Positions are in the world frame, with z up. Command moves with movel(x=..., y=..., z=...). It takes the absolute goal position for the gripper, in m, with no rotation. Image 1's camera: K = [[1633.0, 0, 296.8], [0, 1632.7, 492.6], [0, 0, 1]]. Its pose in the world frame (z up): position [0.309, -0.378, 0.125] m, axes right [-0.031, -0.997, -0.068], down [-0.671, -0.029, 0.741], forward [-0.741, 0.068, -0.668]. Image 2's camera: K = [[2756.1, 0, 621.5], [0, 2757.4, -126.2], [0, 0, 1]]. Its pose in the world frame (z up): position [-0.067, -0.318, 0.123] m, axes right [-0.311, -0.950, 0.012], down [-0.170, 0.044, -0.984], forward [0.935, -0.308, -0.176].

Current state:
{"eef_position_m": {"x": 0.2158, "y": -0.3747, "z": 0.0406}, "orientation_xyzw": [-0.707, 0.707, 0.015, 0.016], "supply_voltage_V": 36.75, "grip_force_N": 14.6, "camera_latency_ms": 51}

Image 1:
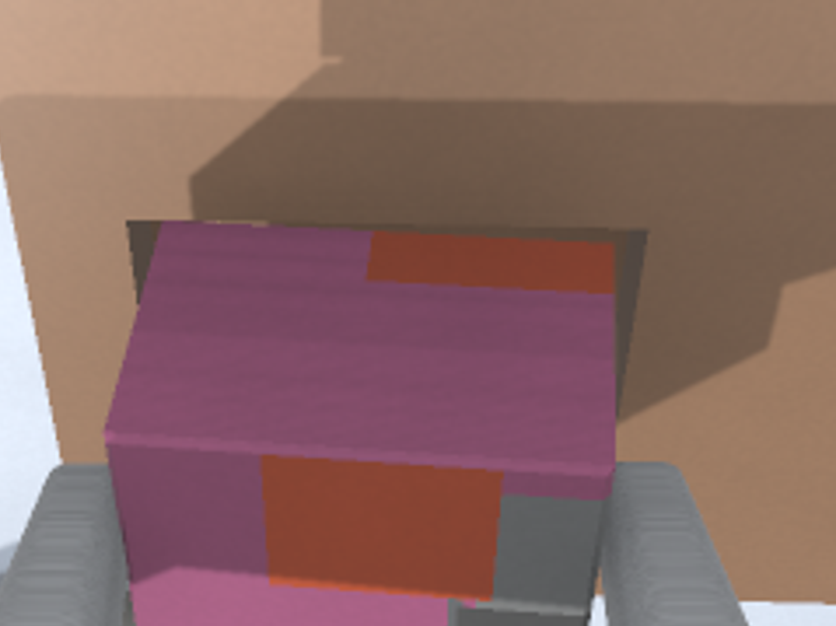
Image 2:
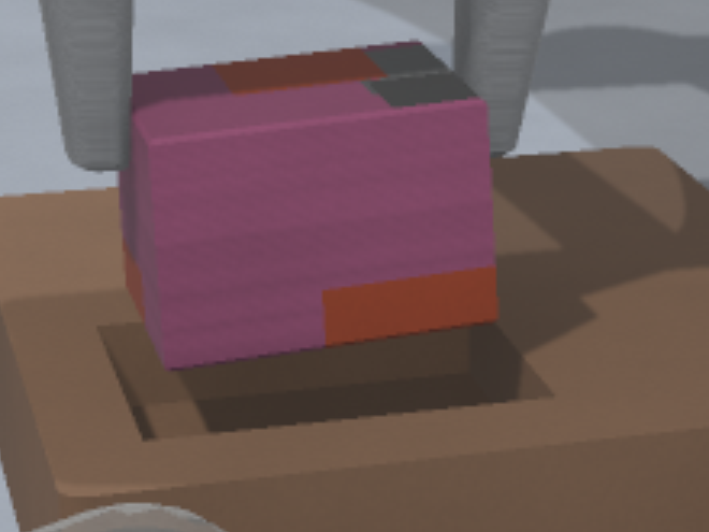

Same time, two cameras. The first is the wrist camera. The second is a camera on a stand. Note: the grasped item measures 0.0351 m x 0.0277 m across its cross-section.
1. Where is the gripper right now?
{"x": 0.2158, "y": -0.3747, "z": 0.0406}
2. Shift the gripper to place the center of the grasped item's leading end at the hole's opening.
movel(x=0.2095, y=-0.3745, z=0.0368)
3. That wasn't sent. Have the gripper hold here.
movel(x=0.2158, y=-0.3747, z=0.0406)
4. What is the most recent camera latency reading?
51 ms
